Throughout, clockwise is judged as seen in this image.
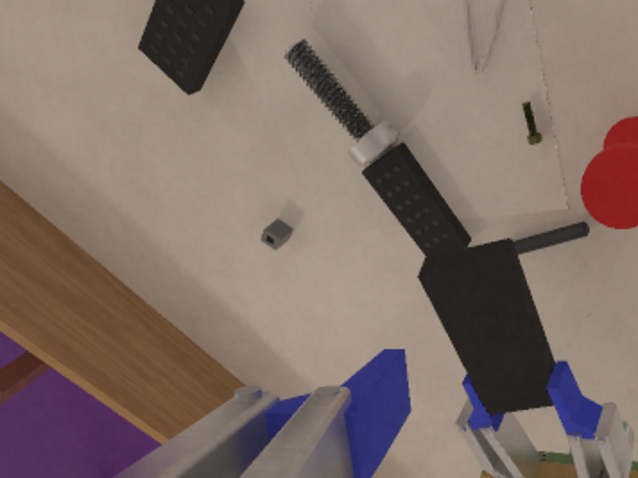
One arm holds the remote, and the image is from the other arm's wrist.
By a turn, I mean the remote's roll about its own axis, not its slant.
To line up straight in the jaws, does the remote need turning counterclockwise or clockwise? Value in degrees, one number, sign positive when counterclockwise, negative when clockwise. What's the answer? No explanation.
-15.2
